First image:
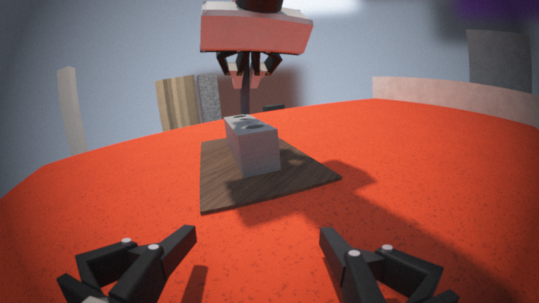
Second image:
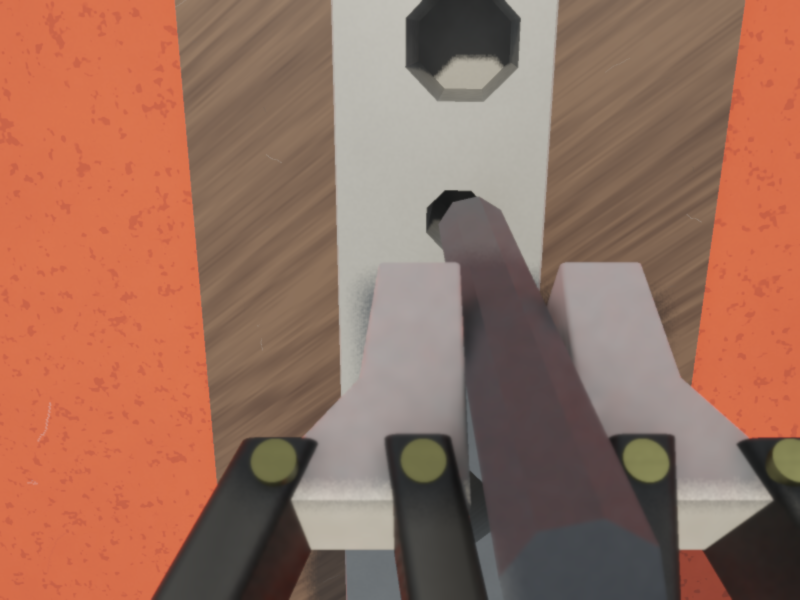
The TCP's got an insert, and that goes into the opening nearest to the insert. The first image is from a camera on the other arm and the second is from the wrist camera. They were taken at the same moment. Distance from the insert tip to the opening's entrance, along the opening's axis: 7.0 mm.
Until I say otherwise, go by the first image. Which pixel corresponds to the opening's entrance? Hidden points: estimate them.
[243, 119]
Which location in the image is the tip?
[245, 114]
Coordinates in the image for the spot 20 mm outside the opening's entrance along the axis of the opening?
[241, 105]
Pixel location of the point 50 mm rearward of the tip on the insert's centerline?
[244, 78]
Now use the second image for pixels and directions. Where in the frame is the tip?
[472, 229]
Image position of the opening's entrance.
[457, 221]
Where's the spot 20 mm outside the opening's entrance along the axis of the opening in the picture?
[454, 247]
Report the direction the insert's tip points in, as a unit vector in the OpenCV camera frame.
[0.00, -0.37, 0.93]
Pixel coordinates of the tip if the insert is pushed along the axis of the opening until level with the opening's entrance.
[472, 220]
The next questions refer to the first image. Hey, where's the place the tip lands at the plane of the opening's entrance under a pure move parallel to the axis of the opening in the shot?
[245, 118]
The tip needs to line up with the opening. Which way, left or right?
left
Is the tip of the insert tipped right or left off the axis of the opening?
left
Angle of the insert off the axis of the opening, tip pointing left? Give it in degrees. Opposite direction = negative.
6
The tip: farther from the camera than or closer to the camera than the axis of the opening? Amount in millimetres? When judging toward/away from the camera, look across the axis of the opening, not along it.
farther, 0.6 mm
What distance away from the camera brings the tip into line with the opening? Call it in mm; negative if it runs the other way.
-0.6
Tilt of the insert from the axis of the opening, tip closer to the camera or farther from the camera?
farther
